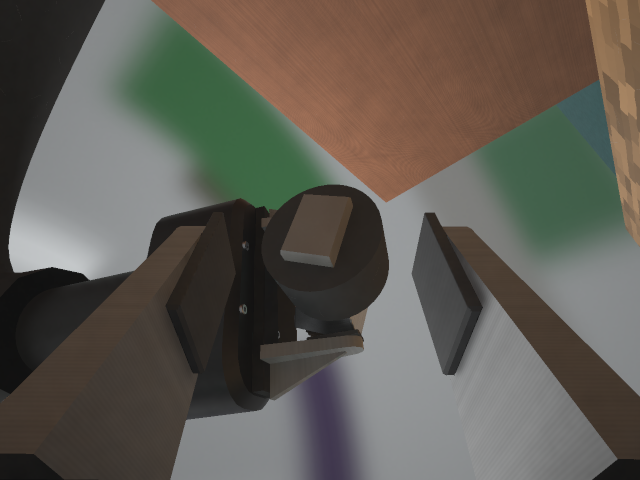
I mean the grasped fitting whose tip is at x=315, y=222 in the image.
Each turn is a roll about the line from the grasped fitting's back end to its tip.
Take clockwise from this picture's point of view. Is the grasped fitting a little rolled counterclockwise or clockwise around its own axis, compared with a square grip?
Clockwise
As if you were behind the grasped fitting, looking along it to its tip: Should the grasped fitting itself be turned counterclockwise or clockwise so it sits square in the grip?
Clockwise
